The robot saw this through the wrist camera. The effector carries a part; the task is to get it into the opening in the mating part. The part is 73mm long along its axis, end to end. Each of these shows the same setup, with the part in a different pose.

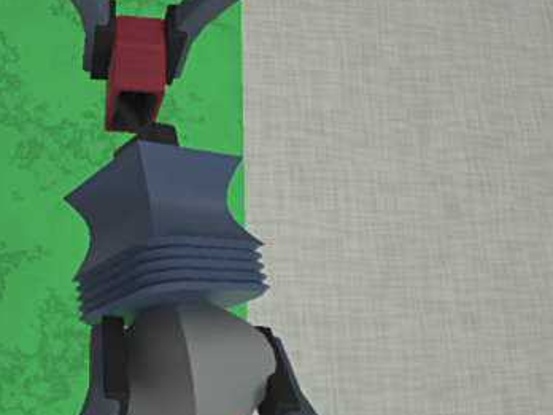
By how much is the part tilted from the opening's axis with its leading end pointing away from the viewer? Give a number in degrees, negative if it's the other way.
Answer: 0
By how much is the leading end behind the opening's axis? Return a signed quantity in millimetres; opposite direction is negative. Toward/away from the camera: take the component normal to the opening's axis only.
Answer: 0
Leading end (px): (142, 139)
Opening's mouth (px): (132, 112)

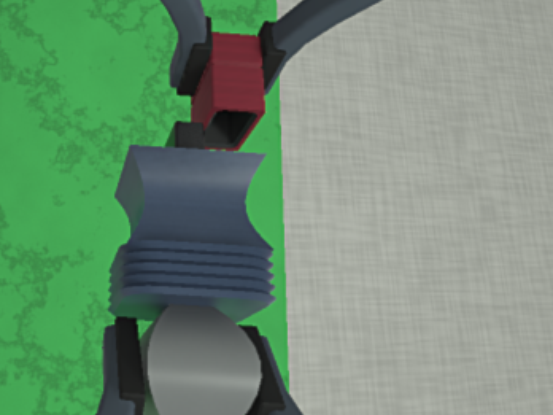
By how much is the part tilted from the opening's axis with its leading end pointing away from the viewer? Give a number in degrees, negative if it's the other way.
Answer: 0
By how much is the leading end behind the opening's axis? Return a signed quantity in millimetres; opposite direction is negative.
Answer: -4
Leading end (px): (182, 137)
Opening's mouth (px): (226, 130)

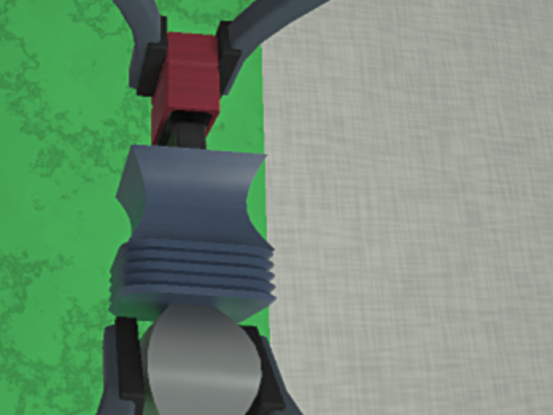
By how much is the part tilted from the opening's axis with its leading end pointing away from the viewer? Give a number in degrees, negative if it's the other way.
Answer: 0
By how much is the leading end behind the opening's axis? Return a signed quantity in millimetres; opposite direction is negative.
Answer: 0
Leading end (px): (183, 138)
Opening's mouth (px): (183, 131)

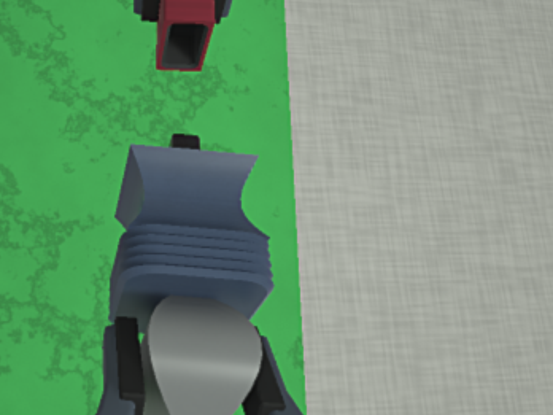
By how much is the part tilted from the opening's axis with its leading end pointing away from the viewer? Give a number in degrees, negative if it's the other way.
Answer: +11
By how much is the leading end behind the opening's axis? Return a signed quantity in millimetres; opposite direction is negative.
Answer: +9
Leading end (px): (179, 154)
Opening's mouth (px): (183, 47)

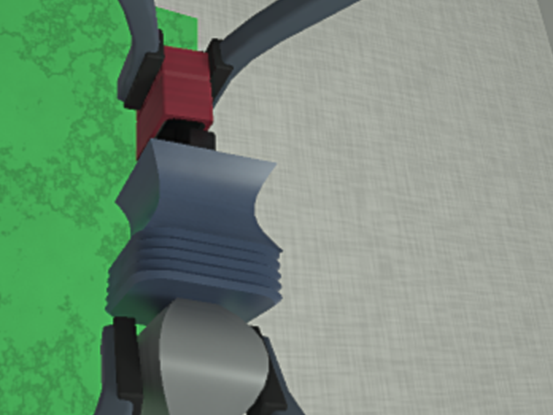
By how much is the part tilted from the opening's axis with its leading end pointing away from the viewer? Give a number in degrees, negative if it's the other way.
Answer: +1
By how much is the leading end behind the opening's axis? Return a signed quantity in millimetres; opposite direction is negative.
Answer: +2
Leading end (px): (190, 147)
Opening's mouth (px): (172, 142)

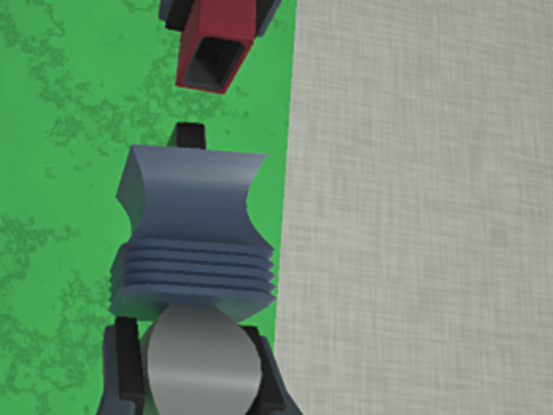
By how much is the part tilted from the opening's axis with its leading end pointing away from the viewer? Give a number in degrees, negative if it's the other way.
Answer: -1
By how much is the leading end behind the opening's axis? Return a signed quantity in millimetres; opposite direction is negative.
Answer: +16
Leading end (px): (183, 138)
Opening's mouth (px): (211, 65)

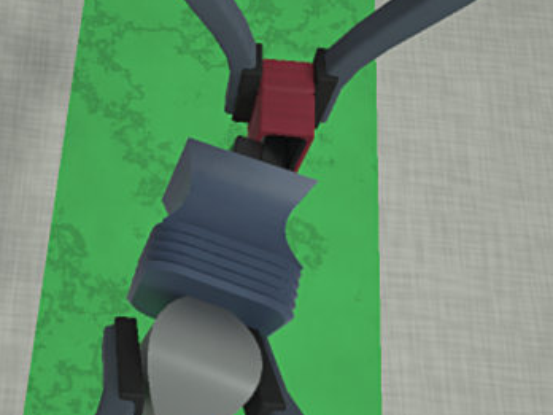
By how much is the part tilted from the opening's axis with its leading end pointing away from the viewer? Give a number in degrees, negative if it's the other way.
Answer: +6
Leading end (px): (240, 156)
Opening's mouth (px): (277, 156)
